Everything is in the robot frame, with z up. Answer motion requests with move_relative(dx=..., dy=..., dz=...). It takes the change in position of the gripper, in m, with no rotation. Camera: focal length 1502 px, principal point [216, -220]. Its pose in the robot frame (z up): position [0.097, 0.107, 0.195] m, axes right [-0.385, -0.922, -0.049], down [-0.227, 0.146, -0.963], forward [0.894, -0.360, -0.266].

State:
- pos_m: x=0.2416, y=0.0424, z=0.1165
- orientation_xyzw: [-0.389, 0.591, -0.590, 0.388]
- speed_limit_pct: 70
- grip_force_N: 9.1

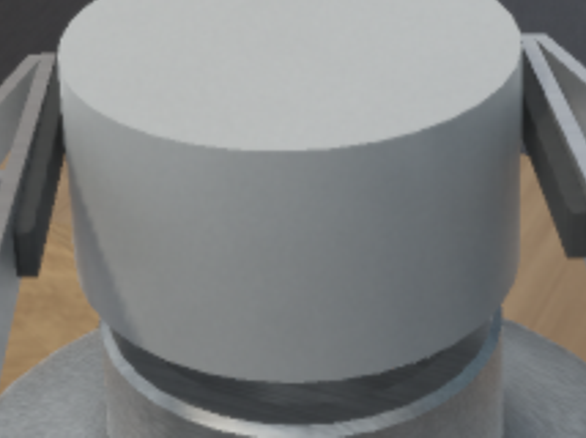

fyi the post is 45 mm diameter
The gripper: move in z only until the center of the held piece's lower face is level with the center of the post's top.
move_relative(dx=0.0000, dy=0.0000, dz=-0.0069)
